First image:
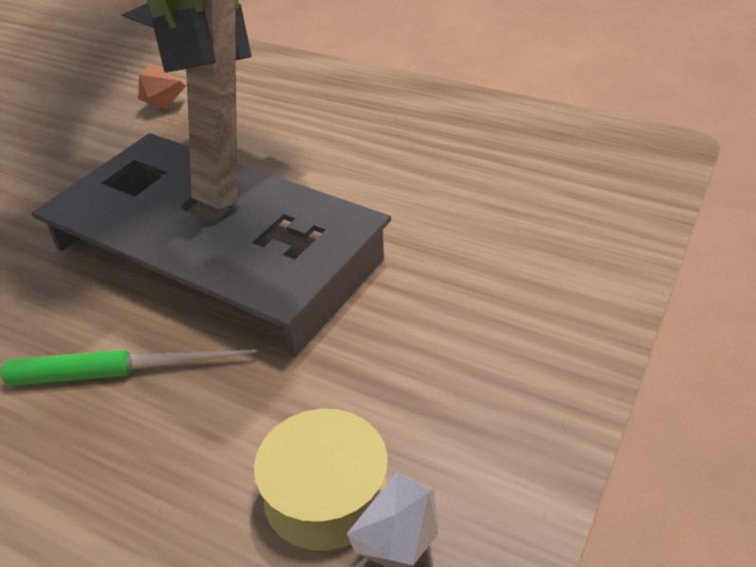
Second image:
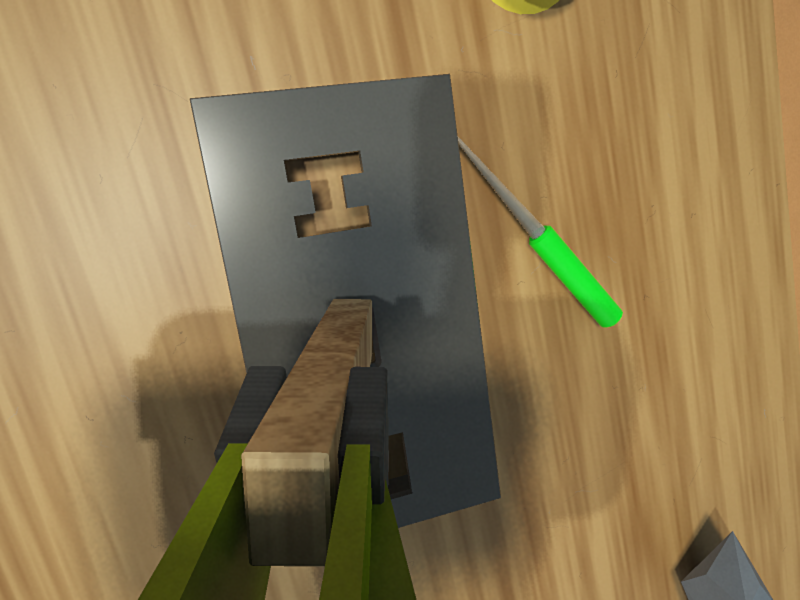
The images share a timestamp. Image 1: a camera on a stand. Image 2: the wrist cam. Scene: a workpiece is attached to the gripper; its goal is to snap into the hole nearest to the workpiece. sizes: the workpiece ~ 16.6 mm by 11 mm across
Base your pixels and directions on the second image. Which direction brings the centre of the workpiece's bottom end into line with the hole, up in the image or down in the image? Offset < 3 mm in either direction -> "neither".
Down

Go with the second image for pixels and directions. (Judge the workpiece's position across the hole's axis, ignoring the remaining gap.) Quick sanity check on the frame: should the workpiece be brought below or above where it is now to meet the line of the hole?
Below

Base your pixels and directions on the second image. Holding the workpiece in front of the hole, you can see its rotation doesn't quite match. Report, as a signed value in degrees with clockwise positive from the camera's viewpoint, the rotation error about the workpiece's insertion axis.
+8.2 degrees

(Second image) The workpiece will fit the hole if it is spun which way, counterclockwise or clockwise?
counterclockwise

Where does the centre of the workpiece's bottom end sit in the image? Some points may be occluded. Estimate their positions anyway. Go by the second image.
(352, 327)

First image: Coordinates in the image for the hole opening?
(207, 205)

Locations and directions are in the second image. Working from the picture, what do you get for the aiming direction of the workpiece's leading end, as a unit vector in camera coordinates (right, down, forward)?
[0.01, -0.23, 0.97]

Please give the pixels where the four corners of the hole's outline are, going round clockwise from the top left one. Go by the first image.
(182, 206), (201, 192), (232, 203), (214, 219)

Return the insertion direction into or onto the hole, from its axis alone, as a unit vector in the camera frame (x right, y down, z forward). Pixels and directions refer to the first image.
[0.04, 0.73, 0.68]

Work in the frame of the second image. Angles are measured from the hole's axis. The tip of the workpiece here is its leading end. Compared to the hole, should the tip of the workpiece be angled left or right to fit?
Left.

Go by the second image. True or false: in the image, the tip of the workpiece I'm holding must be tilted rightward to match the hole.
False

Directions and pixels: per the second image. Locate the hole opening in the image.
(353, 339)

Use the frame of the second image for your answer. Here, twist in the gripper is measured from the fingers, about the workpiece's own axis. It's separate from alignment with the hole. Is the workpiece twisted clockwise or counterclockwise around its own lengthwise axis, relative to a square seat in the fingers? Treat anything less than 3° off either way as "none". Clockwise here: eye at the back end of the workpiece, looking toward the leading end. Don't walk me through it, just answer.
none

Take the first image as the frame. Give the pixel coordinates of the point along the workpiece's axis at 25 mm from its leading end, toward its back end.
(213, 142)

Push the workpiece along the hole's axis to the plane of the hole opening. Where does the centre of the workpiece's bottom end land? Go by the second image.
(350, 324)

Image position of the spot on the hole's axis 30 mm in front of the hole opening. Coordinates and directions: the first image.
(193, 144)

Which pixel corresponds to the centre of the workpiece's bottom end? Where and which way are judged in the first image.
(214, 201)

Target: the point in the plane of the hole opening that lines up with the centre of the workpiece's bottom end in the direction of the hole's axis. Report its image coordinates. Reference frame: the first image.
(216, 208)

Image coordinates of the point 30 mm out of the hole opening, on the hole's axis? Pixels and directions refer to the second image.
(374, 366)

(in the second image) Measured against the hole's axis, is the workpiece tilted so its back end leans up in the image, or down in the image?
Down

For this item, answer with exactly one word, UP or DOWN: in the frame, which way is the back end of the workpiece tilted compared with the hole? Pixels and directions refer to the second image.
DOWN

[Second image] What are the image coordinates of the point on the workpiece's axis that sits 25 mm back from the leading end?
(342, 356)

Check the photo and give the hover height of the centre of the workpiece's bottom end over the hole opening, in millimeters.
4

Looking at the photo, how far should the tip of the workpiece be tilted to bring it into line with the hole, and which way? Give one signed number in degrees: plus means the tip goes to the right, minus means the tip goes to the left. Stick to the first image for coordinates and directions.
9.9°

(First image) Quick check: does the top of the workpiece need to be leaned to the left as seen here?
Yes.
